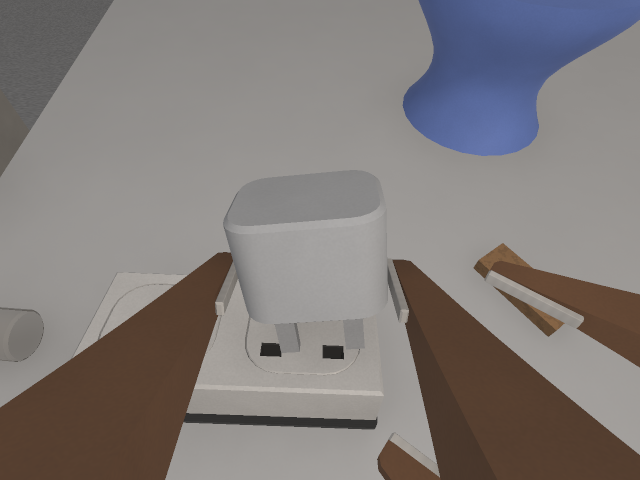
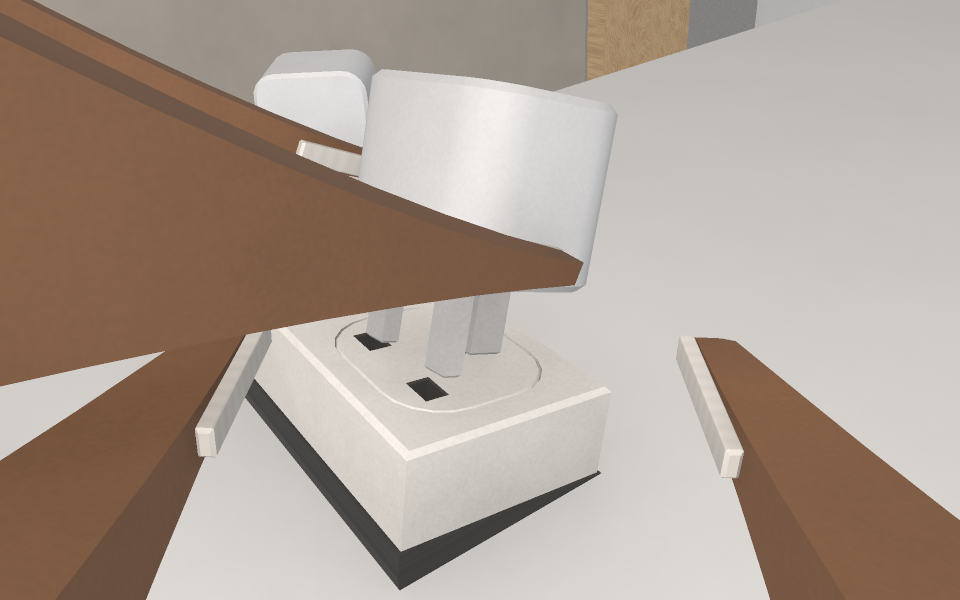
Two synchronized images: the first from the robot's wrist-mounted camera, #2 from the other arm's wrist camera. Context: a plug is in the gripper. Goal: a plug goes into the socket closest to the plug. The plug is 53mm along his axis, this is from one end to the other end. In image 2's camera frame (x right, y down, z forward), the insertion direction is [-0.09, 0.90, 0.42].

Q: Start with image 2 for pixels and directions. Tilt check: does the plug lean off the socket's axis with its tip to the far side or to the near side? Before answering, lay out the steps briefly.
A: If it were straight, the plug would be seen about 61° from end-on
It's seen about 75° from end-on
Its back end leans 75 - 61 = 14° to the far side, so its tip points to the near side
So: near side
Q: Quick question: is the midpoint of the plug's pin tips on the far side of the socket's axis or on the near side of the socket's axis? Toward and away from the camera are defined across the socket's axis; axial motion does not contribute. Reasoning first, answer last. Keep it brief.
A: Image 2: tip at (450, 353), socket at (437, 353)
Image 1: tip at (323, 327), socket at (303, 328)
Let g be the gap along the axis, d the offset away from image 2's camera, and s the offset to the right in image 2
s ≈ 2.6 mm
In image 2 it looks 0.2 mm out along the axis: 0.87 g + 0.49 d = 0.2
In image 1 it looks 7.2 mm across the axis (right is positive): -0.79 d + 0.61 s = 7.2
Solving: g = 4.2 mm, d = -7.1 mm
So: near side
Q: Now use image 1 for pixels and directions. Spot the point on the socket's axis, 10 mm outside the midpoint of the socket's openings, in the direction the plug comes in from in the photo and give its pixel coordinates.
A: (303, 312)
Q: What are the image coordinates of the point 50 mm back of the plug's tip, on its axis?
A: (305, 204)
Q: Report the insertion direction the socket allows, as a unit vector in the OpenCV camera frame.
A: [-0.04, 0.72, 0.69]
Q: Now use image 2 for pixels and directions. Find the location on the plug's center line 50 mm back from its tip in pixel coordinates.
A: (490, 103)
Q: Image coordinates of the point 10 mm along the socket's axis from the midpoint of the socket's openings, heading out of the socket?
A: (440, 311)
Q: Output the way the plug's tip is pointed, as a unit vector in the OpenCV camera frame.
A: [-0.16, 0.97, 0.19]
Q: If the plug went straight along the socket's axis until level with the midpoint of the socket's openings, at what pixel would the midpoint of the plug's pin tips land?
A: (448, 371)
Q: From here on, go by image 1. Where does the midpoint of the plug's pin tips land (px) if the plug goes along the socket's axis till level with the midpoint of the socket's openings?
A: (323, 333)
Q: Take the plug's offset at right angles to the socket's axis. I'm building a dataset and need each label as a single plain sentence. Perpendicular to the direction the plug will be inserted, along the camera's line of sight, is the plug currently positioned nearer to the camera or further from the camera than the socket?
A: It is positioned nearer to the camera.
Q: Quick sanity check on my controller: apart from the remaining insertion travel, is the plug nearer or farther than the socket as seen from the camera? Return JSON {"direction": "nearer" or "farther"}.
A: {"direction": "nearer"}
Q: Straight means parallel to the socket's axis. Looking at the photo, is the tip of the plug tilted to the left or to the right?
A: To the right.
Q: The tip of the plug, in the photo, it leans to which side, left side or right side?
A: right
